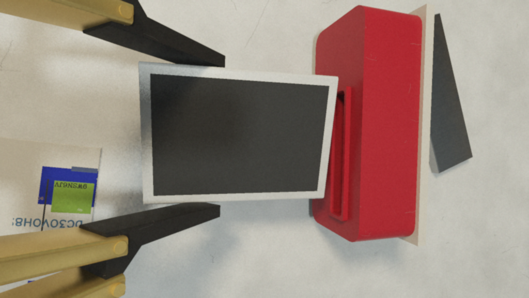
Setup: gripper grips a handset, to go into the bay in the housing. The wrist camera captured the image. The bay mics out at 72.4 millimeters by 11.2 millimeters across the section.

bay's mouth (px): (337, 153)
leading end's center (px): (327, 139)
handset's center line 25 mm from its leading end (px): (286, 138)
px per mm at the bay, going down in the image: 1.7
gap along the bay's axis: 6.7 mm
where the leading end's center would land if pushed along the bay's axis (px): (337, 139)
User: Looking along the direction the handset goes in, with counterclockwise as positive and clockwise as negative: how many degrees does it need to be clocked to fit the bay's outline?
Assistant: 12°
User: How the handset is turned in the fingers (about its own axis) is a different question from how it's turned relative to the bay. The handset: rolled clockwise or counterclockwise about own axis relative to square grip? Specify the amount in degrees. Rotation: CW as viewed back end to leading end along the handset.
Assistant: clockwise, 12°
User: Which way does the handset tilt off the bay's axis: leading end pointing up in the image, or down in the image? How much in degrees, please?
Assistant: 0°
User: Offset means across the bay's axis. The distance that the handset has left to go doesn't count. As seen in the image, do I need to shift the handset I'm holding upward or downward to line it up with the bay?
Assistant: downward
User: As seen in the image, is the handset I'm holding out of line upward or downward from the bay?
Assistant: upward
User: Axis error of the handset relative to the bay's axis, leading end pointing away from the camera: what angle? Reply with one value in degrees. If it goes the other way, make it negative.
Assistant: -3
